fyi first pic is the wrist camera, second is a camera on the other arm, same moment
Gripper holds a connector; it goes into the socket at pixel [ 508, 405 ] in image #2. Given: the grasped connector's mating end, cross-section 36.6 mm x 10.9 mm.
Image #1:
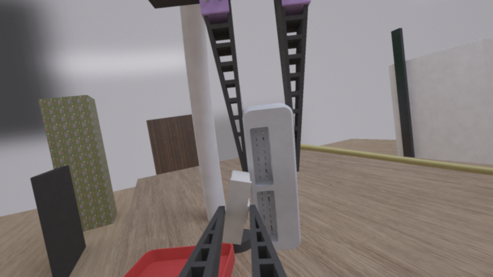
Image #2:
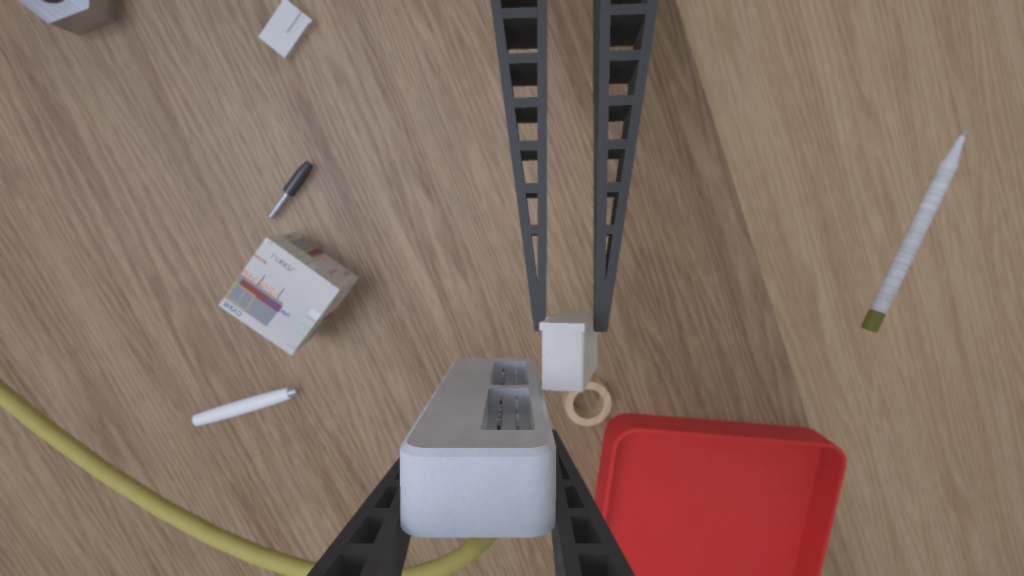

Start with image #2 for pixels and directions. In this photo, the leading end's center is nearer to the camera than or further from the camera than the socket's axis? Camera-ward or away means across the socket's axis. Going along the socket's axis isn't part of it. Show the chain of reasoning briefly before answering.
Image #2: leading end at (572, 376), socket at (508, 405)
Image #1: leading end at (236, 198), socket at (262, 157)
Let g be the gap along the axis, d the offset away from image #2's camera, and s the offset to the right in image #2
s ≈ 16.7 mm
In image #2 it looks 8.1 mm out along the axis: 0.97 g + 0.26 d - 0.02 s = 8.1
In image #1 it looks 21.1 mm out along the axis: 0.3 g + 0.93 d - 0.2 s = 21.1
Solving: g = 1.8 mm, d = 25.7 mm
Answer: further
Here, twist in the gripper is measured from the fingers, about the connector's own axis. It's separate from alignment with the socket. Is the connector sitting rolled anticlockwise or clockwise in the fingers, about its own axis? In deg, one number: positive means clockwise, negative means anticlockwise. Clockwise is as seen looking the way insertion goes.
11
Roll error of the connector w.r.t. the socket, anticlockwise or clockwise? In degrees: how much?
15° clockwise
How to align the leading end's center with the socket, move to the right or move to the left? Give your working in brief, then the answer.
Leading end at (572, 376), socket at (508, 405)
Gap along the axis ≈ 1.8 mm
Pushed straight in, it lands at (572, 382)
Its miss has a component of 63.3 px to the right
Scale that way ≈ 3.8 px/mm
Offset = 63.3 / 3.8 = 16.7 mm
Answer: left
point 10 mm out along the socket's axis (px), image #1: (263, 162)
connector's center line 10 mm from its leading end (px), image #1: (236, 206)
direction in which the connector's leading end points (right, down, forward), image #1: [-0.01, -0.22, 0.98]
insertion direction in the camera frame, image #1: [-0.01, -0.22, 0.98]
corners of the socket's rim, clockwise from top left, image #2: (488, 387), (529, 387), (535, 430), (480, 430)
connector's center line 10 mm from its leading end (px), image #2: (572, 342)
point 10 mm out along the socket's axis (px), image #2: (508, 364)
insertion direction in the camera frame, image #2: [0.00, 1.00, 0.04]
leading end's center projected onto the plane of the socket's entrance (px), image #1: (236, 197)
